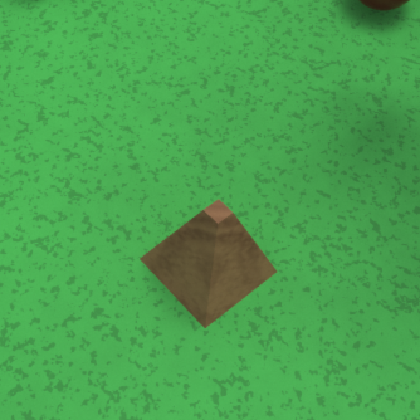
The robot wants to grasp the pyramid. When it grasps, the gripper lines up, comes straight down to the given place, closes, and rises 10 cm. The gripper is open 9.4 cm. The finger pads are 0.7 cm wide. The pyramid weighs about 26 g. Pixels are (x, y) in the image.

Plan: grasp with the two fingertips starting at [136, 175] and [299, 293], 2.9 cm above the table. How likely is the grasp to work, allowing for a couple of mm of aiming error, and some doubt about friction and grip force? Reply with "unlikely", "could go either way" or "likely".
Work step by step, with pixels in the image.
Way in: clear.
The fingers overlap it by 1.8 cm from their tips.
Width at the pads: 2.4 cm
Once gripped, the pads press on it about 25° from head-on.
Weight: about 26 g
Center of mass: [211, 250], 0.1 cm horizontally from the middle of where it's gripped
The pads can hold that.
Answer: likely
